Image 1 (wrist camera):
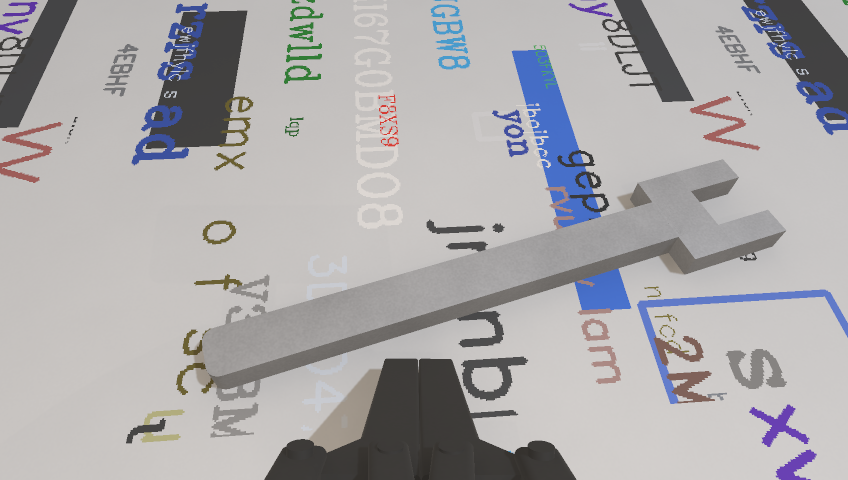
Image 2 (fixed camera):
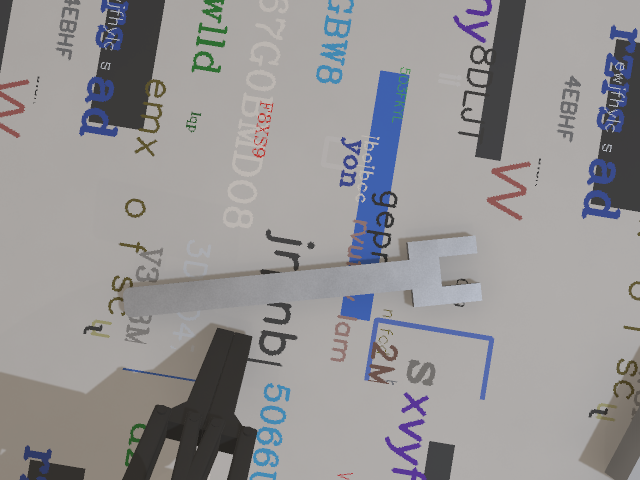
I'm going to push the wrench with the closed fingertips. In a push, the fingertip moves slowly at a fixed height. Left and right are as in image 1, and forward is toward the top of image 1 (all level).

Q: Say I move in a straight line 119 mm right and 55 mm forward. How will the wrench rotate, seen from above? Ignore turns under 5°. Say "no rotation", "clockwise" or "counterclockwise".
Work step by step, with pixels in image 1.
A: The push goes from (418, 381) to (779, 225).
In image 1, it goes mostly right.
The center of mass is at (530, 266).
The push's line passes below the center of mass.
Pushing right, below the center of mass, turns it counterclockwise.
Answer: counterclockwise

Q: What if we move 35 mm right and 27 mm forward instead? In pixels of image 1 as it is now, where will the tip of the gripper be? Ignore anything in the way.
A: (536, 297)

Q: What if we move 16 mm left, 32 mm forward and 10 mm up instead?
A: (363, 262)
